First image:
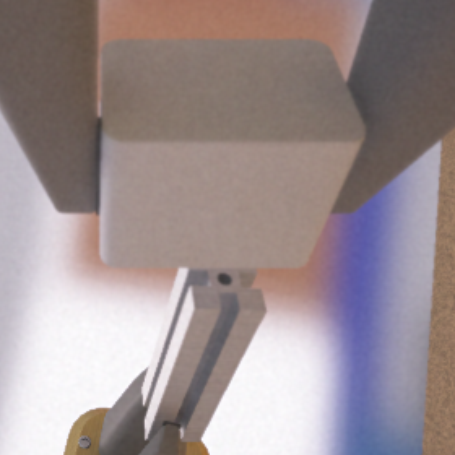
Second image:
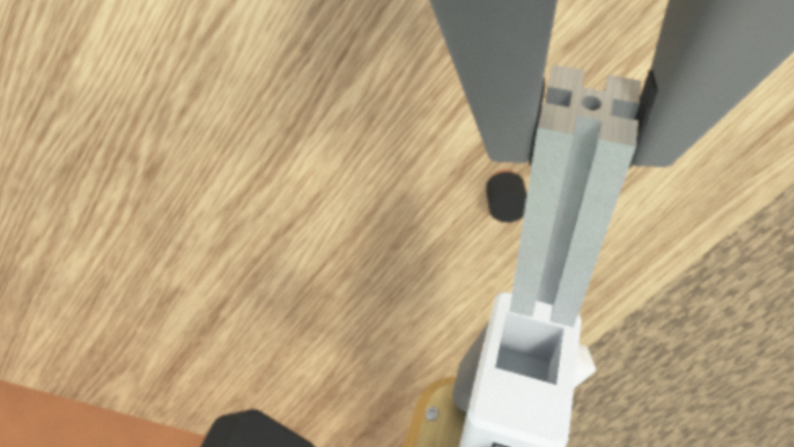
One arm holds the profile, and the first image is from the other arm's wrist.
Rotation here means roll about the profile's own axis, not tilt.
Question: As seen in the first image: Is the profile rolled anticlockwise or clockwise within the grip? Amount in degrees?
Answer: anticlockwise, 13°

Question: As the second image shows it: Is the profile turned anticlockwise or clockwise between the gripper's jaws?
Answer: clockwise
